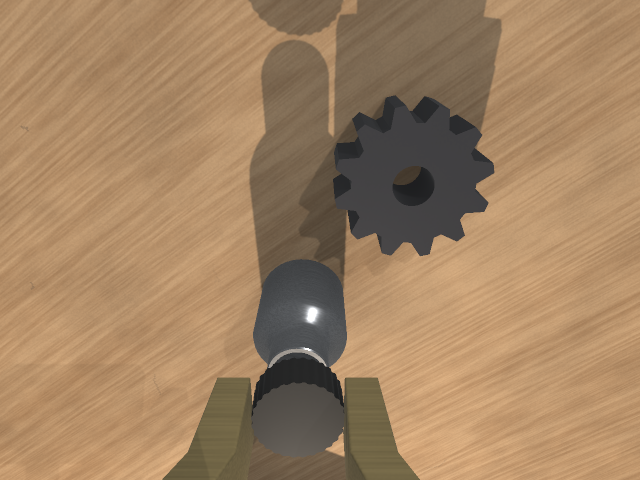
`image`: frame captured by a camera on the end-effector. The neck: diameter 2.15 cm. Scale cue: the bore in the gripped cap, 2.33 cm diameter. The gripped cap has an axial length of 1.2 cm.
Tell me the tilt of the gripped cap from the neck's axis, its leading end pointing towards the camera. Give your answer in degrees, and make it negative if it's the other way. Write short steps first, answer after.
If it were straight, the gripped cap would be seen about 44° from end-on
It's seen about 39° from end-on
Its back end leans 44 - 39 = 5° towards the camera, so its leading end points away from the camera
=> -5

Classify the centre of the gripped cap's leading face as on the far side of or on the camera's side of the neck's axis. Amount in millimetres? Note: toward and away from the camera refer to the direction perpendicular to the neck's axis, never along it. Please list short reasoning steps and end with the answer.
Leading end at [298, 394], neck at [297, 372]
Gap along the axis ≈ 11.7 mm
Pushed straight on, it lands at [299, 369]
Its miss has a component of 3.3 px towards the camera
Scale that way ≈ 2.26 px/mm
Offset = 3.3 / 2.26 = 1.5 mm
=> camera's side, 1.5 mm
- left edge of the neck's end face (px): [268, 371]
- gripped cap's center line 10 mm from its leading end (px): [298, 416]
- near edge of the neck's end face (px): [299, 348]
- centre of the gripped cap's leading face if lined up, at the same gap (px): [296, 397]
